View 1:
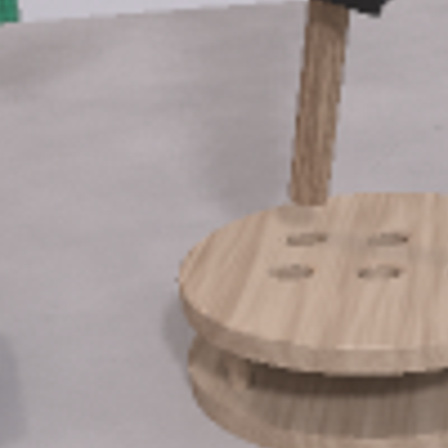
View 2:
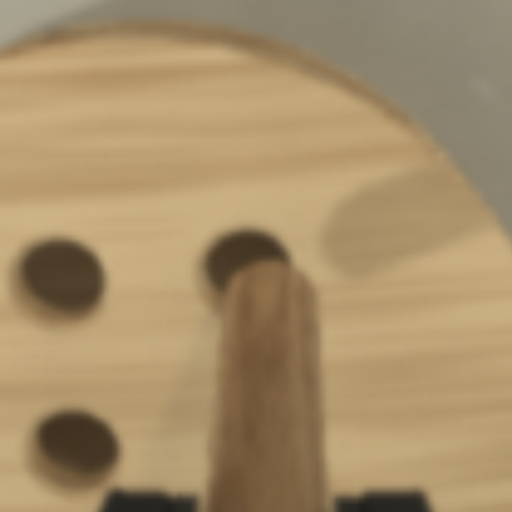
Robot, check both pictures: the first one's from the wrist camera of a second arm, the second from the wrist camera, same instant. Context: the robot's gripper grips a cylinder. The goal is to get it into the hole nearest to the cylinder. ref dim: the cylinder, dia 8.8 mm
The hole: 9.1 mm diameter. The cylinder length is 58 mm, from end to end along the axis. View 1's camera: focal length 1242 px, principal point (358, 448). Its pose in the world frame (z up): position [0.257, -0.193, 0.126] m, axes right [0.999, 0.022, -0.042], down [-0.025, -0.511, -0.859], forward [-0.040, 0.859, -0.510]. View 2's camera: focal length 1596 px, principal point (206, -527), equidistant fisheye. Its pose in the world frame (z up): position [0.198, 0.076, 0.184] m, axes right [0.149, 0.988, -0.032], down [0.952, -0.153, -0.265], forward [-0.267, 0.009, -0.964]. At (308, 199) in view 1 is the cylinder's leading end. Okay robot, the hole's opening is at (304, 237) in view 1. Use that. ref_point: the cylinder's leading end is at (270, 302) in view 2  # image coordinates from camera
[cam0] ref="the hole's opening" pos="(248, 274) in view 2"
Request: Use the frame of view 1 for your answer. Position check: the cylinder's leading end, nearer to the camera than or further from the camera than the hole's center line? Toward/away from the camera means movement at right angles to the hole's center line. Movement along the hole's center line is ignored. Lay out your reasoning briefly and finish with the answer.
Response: View 1: tip at (308, 199), hole at (304, 237)
View 2: tip at (270, 302), hole at (248, 274)
Let g be the gap along the axis, d the offset away from view 1's camera, and s the offset to the right in view 1
s ≈ 1.4 mm
In view 1 it looks 8.3 mm out along the axis: 0.93 g + 0.36 d = 8.3
In view 2 it looks 2.1 mm across the axis (right is positive): 0.97 d + 0.25 s = 2.1
Solving: g = 8.2 mm, d = 1.8 mm
Answer: further

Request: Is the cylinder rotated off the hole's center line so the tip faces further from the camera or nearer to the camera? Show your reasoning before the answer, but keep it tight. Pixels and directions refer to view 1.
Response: If it were straight, the cylinder would be seen about 71° from end-on
It's seen about 68° from end-on
Its back end leans 71 - 68 = 3° nearer to the camera, so its tip points further from the camera
Answer: further

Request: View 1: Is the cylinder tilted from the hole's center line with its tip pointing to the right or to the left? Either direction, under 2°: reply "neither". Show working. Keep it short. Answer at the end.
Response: Tip at (308, 199)
30 mm back along its center line: (322, 63)
If it were straight, that would be at (299, 61)
The difference has a component of 23.5 px to the right
At about 4.79 px/mm, that's 23.5 / 4.79 = 4.9 mm
Its back end leans asin(4.9 / 30) = 9° that way, so its tip points to the left
Answer: left
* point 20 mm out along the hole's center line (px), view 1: (298, 149)
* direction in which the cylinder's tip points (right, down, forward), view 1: [-0.12, 0.83, 0.54]
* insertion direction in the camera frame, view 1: [0.04, 0.86, 0.51]
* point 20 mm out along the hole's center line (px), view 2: (246, 325)
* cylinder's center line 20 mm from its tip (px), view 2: (269, 398)
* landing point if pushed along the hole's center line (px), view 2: (270, 282)
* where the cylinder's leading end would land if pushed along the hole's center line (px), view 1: (310, 234)

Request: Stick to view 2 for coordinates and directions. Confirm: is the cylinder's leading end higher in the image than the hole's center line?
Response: no
